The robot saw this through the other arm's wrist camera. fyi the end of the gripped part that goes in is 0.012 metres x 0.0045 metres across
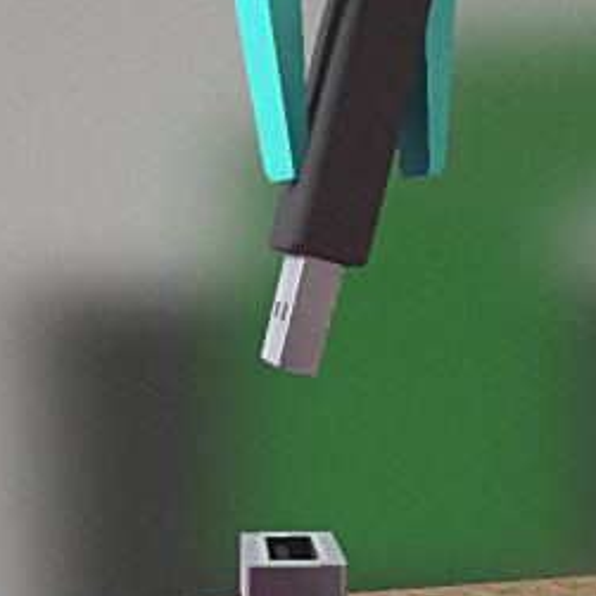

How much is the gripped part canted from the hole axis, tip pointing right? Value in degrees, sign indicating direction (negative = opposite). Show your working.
Tip at (287, 367)
30 mm back along its center line: (356, 84)
If it were straight, that would be at (287, 74)
The difference has a component of 69.6 px right
At about 9.6 px/mm, that's 69.6 / 9.6 = 7.2 mm
Its back end leans asin(7.2 / 30) = 14° that way, so its tip points left
Answer: -14
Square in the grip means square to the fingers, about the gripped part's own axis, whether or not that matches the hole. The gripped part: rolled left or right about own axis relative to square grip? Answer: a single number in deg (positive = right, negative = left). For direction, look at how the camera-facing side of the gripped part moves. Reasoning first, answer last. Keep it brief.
Across its tip, its midline runs from (268, 362) to (307, 372)
Square in the fingers, that would run from (270, 363) to (304, 371)
So it's rolled about 22° left
Answer: -22
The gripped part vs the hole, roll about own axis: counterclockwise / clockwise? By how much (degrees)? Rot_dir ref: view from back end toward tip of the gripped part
6° counterclockwise
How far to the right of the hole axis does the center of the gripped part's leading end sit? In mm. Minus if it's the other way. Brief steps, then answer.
Tip at (287, 367), hole at (290, 548)
Gap along the axis ≈ 18.4 mm
Pushed straight in, it lands at (288, 532)
Its miss has a component of 2.6 px left
Scale that way ≈ 9.11 px/mm
Offset = 2.6 / 9.11 = 0.3 mm
Answer: -0.3
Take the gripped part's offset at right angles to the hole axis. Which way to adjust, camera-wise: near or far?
Near.
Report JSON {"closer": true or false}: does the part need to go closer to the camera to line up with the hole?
{"closer": true}
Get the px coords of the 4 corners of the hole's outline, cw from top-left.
(264, 536), (310, 536), (319, 560), (269, 560)
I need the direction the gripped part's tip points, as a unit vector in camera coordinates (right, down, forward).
[-0.24, 0.95, 0.22]
